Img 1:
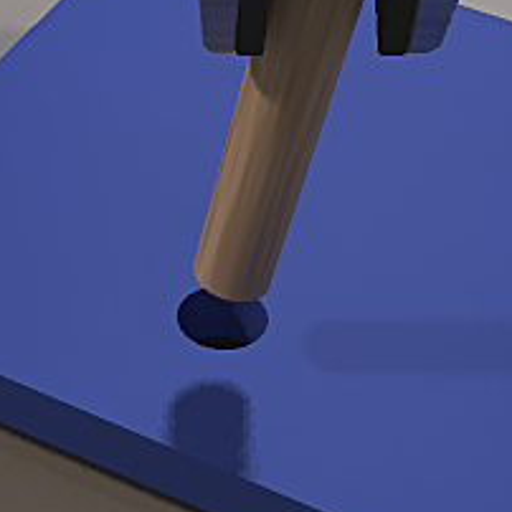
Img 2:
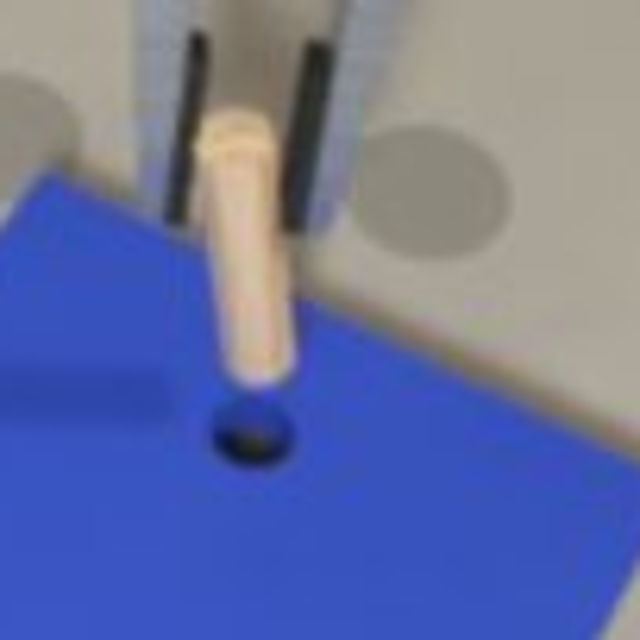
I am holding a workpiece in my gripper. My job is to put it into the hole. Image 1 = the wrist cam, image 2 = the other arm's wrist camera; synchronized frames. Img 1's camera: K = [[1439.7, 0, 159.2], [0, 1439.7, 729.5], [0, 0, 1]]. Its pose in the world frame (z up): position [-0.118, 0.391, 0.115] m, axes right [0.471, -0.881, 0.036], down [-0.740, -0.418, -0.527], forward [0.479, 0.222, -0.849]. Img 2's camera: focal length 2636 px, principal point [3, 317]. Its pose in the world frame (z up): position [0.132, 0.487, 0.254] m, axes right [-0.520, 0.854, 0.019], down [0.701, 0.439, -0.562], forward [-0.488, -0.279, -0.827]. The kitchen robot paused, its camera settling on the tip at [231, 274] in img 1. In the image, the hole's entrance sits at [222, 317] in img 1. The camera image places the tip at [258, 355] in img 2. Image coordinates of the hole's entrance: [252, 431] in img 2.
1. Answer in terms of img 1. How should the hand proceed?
Tilt the workpiece's top 9° left, pivoting on its tip. Move the workpiece 4.0 mm away from the camera. Then push it straight in.
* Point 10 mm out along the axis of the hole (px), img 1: [230, 237]
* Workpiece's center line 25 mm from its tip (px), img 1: [304, 30]
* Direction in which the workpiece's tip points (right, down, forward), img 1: [-0.20, 0.53, 0.82]
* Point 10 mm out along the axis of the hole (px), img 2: [261, 381]
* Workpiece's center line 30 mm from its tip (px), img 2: [239, 188]
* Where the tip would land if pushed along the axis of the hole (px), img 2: [250, 400]
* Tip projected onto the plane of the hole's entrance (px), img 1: [224, 345]
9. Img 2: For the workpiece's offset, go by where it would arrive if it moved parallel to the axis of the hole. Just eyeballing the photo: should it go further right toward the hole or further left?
It should go further right.
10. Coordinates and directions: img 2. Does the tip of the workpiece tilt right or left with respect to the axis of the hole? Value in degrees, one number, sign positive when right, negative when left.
9
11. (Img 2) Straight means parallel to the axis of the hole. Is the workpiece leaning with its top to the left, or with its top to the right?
Top to the left
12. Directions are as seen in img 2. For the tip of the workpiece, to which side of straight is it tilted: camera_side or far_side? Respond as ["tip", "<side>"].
["tip", "far_side"]
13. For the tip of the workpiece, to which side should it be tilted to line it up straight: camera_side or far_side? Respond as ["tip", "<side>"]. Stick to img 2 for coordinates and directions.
["tip", "camera_side"]
